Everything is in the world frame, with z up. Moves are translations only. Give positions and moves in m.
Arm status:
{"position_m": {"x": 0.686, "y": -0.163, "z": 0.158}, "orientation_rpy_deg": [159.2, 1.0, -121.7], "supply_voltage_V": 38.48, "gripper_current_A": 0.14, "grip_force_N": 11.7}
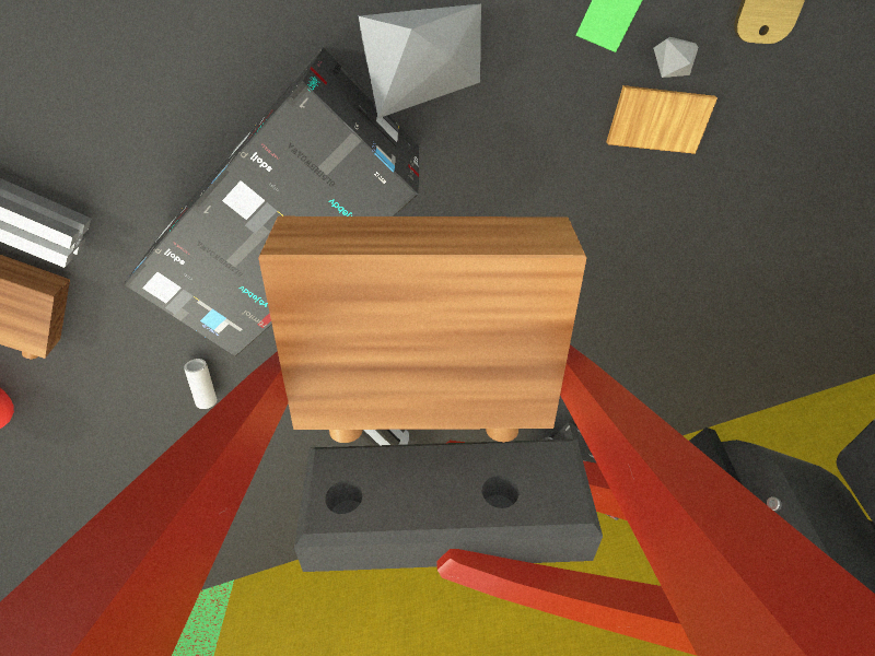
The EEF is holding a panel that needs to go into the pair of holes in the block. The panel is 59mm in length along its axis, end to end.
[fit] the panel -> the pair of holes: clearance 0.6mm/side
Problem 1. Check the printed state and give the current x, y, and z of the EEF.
{"x": 0.686, "y": -0.163, "z": 0.158}
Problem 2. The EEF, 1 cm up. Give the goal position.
{"x": 0.686, "y": -0.163, "z": 0.168}
